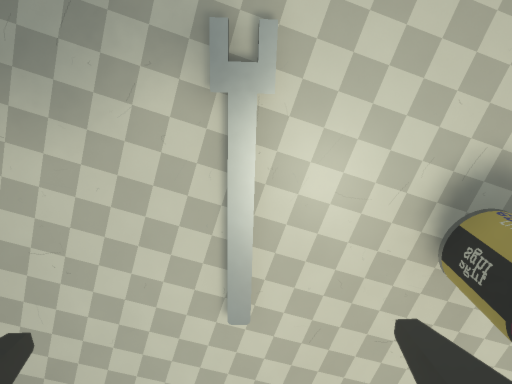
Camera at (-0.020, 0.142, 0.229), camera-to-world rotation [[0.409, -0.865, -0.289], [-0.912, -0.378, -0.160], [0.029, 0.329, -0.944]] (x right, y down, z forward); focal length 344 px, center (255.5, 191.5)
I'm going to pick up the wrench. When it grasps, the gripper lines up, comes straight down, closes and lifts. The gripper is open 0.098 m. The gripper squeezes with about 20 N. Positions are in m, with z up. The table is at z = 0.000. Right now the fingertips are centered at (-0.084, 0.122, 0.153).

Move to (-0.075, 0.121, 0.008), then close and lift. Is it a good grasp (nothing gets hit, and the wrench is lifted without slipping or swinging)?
Yes
